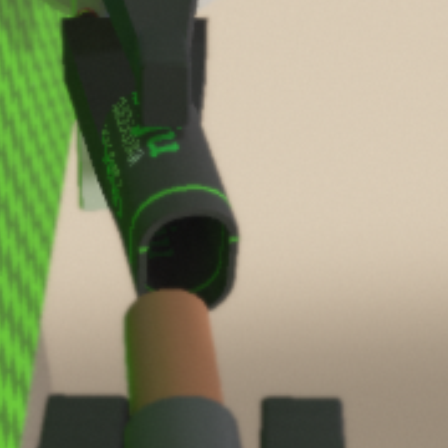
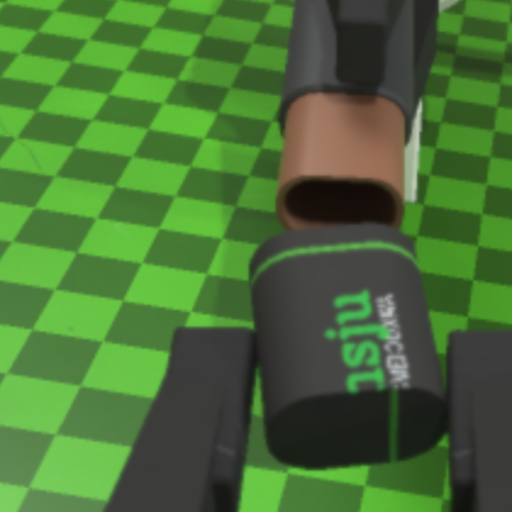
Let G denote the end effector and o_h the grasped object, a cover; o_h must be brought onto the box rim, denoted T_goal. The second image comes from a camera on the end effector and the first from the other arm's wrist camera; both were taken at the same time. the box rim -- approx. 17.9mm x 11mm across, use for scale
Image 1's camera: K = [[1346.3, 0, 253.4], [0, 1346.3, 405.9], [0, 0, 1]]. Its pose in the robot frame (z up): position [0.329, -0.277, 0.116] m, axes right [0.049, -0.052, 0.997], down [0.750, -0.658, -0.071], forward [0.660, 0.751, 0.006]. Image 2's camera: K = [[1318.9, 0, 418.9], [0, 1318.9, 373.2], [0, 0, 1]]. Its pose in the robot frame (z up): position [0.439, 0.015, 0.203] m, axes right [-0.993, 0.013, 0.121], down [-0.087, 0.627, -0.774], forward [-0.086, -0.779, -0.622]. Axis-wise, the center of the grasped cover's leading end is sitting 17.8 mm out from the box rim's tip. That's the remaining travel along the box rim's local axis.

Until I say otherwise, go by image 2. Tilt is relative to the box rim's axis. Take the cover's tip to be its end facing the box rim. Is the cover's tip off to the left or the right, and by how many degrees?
The left, 9.3°
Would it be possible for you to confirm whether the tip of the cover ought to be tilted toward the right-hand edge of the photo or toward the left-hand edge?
It ought to be tilted toward the right-hand edge.
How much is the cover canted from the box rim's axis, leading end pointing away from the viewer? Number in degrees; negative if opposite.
-6.9
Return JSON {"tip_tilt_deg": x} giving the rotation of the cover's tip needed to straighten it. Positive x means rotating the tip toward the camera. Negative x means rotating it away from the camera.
{"tip_tilt_deg": -6.9}
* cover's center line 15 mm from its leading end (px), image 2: [346, 355]
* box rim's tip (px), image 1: [167, 346]
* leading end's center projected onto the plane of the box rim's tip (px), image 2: [338, 184]
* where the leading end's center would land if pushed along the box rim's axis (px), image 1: [200, 346]
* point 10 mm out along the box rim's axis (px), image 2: [336, 254]
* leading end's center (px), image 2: [332, 265]
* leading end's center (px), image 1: [187, 266]
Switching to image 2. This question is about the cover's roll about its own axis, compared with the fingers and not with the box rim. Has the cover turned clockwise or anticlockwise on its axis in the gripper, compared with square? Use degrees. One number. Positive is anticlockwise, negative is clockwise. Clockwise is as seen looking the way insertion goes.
-0.6
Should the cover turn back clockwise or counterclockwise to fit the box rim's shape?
clockwise
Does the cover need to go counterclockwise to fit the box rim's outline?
No
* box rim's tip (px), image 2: [339, 209]
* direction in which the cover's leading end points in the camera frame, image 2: [-0.15, -0.77, 0.62]
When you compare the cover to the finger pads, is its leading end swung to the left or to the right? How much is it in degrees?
left, 8.7°
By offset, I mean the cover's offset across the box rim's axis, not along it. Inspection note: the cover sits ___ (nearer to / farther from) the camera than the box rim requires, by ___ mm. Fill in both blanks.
Nearer to, 4.2 mm
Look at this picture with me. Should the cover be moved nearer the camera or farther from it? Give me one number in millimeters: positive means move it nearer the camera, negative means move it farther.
-4.2 mm
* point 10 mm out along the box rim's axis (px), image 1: [161, 300]
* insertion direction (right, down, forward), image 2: [0.00, -0.68, 0.73]
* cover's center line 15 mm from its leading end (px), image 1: [165, 195]
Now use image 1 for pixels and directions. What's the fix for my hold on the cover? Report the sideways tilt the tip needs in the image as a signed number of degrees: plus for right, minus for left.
-6.3°
